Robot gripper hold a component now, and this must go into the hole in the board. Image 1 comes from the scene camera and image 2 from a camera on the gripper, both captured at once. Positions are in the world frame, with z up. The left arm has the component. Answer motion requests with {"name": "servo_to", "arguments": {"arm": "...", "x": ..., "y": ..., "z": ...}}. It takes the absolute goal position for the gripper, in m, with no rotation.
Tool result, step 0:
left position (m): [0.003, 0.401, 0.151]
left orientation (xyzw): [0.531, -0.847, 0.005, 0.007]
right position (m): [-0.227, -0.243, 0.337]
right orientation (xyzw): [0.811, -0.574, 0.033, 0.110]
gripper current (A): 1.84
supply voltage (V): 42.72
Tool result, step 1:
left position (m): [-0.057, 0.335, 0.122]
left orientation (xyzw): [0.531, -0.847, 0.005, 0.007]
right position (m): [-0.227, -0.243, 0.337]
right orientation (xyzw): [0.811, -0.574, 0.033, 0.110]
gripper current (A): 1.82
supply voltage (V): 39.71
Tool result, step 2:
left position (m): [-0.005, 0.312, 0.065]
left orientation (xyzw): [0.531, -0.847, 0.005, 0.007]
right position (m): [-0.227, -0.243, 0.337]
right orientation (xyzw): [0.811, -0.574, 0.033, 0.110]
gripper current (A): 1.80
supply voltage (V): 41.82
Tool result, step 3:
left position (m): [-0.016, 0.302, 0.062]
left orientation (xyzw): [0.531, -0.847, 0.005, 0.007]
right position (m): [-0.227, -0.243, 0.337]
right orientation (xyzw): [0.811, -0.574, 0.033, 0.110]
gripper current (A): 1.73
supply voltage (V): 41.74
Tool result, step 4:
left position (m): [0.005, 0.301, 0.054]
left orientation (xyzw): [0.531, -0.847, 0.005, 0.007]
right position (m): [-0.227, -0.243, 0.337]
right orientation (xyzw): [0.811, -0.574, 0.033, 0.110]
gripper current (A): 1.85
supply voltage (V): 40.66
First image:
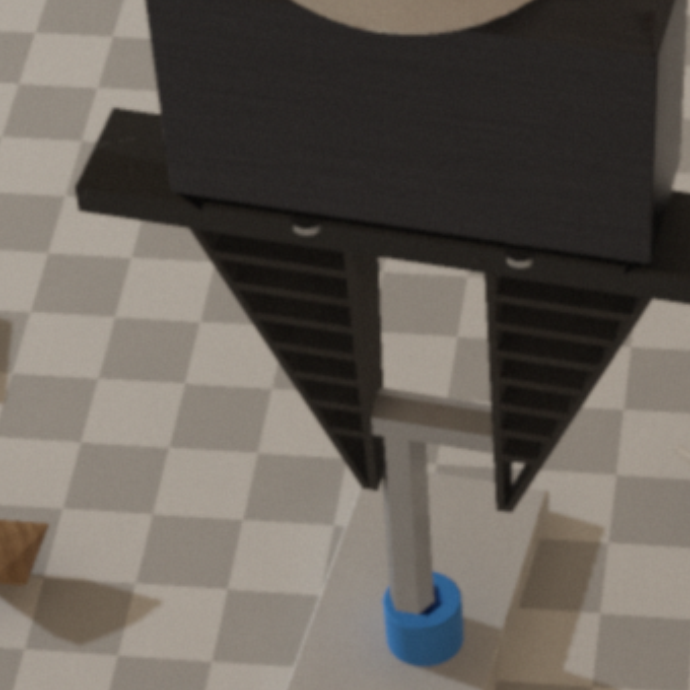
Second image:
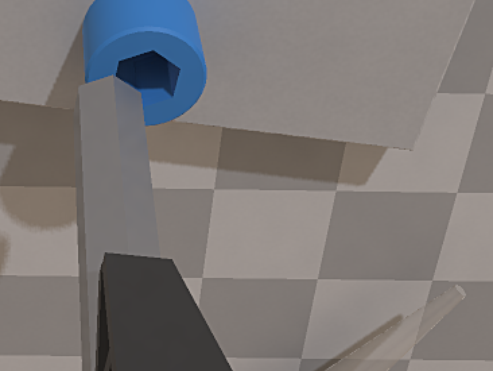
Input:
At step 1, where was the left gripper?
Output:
[-0.057, 0.335, 0.122]

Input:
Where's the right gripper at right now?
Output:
[-0.227, -0.243, 0.337]

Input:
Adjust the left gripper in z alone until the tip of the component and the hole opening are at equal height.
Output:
{"name": "servo_to", "arguments": {"arm": "left", "x": 0.005, "y": 0.301, "z": 0.048}}
